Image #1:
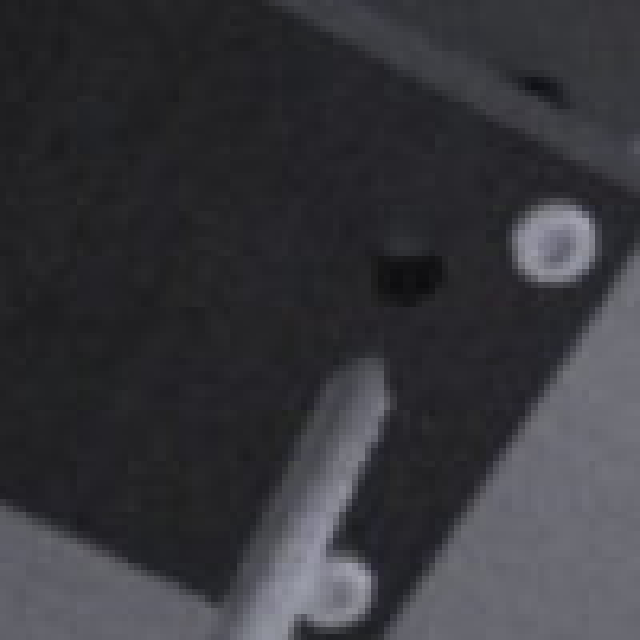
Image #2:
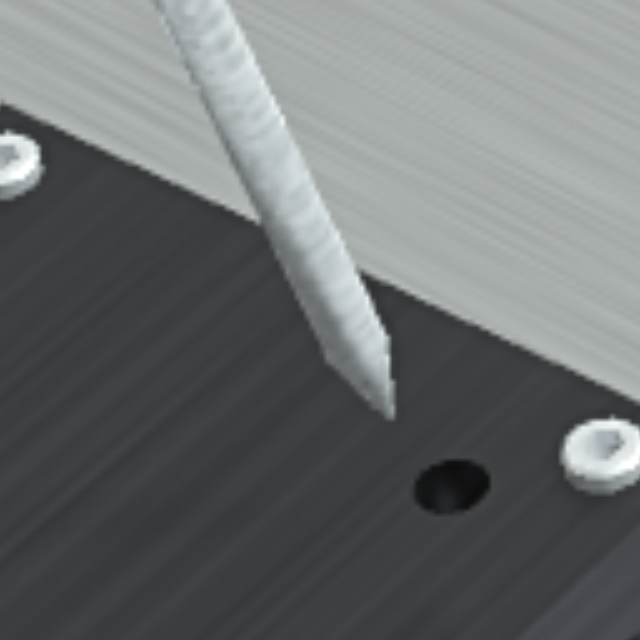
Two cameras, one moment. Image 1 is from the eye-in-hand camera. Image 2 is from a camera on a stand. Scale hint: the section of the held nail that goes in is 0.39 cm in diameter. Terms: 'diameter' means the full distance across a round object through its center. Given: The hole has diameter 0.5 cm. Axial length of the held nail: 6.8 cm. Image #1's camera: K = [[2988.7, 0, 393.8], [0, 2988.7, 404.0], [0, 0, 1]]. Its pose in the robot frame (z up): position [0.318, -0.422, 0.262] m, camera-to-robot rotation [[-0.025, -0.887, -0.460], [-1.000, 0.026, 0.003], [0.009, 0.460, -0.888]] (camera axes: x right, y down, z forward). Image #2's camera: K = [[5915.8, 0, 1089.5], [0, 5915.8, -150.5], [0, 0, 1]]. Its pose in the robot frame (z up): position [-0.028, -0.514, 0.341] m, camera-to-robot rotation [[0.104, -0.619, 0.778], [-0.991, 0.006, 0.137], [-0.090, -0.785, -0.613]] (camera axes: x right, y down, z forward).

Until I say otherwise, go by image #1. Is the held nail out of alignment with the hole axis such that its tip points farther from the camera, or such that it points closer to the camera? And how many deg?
Farther, 1°

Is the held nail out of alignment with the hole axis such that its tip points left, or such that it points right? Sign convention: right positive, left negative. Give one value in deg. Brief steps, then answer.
Tip at [374, 357]
30 mm back along its center line: [268, 593]
If it were straight, that would be at [376, 601]
The difference has a component of 107.9 px left
At about 18.19 px/mm, that's 107.9 / 18.19 = 5.9 mm
Its back end leans asin(5.9 / 30) = 11° that way, so its tip points right
=> 11

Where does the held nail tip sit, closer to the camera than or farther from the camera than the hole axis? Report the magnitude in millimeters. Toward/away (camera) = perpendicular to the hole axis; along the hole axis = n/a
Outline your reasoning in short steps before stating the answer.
Image #1: tip at [374, 357], hole at [405, 272]
Image #2: tip at [390, 416], hole at [451, 486]
Let g be the gap along the axis, d the offset away from image #1's camera, and s the offset to the right in image #1
s ≈ -2.2 mm
In image #1 it looks 5.4 mm out along the axis: 0.42 g + 0.91 d + 0.01 s = 5.4
In image #2 it looks 5.1 mm out along the axis: 0.73 g - 0.64 d - 0.23 s = 5.1
Solving: g = 8.2 mm, d = 2.2 mm
=> Farther, 2.2 mm

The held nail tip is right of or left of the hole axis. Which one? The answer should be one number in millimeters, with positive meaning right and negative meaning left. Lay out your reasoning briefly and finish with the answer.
Tip at [374, 357], hole at [405, 272]
Gap along the axis ≈ 8.2 mm
Pushed straight in, it lands at [373, 302]
Its miss has a component of 32.6 px left
Scale that way ≈ 15.13 px/mm
Offset = 32.6 / 15.13 = 2.2 mm
=> -2.2

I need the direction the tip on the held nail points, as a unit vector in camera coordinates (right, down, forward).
[0.19, -0.45, 0.87]

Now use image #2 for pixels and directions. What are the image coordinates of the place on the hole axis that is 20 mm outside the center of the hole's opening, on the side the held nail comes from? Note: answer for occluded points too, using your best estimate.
[400, 251]

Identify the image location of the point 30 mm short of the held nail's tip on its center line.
[213, 51]

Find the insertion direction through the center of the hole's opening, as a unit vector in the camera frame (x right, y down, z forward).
[0.09, 0.79, 0.61]

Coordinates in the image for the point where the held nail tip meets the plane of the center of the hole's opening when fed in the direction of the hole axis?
[411, 510]

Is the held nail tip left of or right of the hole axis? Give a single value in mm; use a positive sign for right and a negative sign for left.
-2.8

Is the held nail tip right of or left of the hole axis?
Left

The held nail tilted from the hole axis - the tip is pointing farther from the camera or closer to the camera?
Closer
